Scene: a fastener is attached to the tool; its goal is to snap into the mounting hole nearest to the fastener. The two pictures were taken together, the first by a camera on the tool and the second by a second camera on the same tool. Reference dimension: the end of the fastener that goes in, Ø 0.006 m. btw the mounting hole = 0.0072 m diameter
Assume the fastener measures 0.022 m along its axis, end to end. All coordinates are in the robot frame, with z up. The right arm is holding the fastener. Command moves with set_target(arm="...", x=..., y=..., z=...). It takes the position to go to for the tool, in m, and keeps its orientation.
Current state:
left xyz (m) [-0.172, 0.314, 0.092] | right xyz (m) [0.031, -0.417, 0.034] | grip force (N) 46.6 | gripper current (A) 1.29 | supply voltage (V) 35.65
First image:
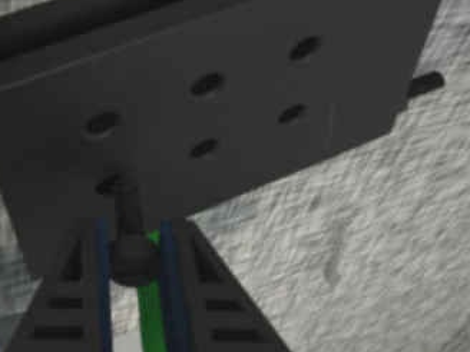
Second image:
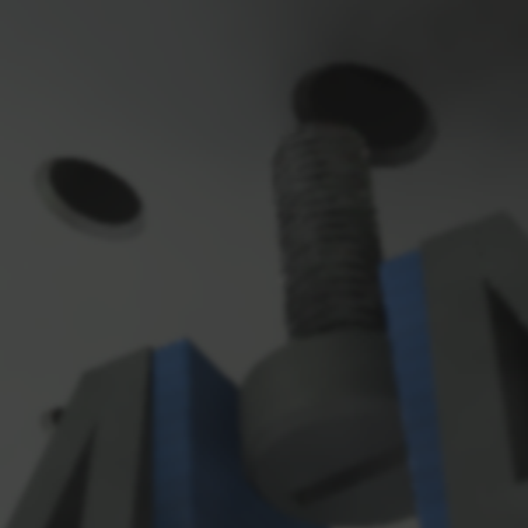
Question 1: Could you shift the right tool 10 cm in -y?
set_target(arm="right", x=0.031, y=-0.517, z=0.034)

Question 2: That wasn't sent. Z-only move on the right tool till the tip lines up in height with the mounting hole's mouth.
set_target(arm="right", x=0.031, y=-0.417, z=0.033)
